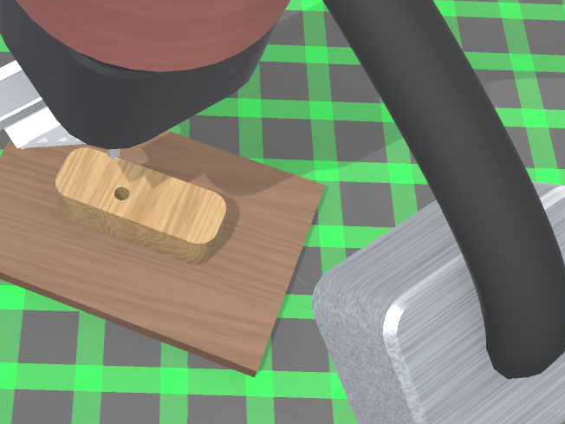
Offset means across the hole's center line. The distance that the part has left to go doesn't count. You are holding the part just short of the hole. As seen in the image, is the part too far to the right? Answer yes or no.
No
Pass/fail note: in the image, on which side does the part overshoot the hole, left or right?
Left
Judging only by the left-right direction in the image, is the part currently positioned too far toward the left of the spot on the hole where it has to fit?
Yes
